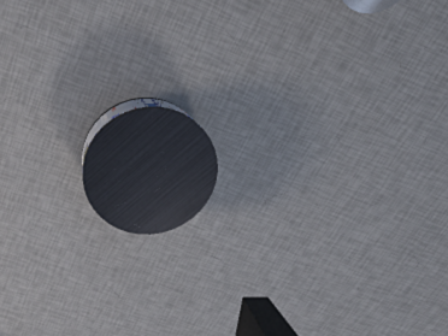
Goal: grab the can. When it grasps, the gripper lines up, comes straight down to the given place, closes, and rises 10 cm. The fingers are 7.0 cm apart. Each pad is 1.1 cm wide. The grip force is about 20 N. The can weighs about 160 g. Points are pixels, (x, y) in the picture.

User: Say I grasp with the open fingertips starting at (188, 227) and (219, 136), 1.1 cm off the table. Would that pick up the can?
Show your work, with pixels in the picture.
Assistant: Way in: clear.
The fingers overlap it by 2.4 cm from their tips.
They only catch its edge, so the first finger pushes it aside.
Answer: No.
